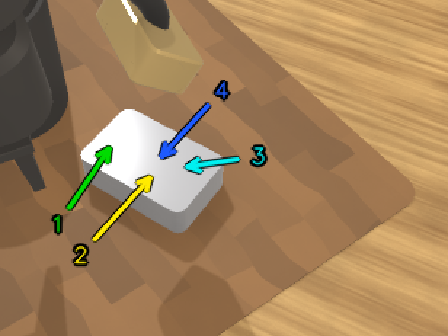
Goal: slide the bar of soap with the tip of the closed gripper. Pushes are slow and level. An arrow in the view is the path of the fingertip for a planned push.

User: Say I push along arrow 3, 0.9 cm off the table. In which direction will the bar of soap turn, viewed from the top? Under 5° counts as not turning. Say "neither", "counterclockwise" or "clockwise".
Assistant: clockwise
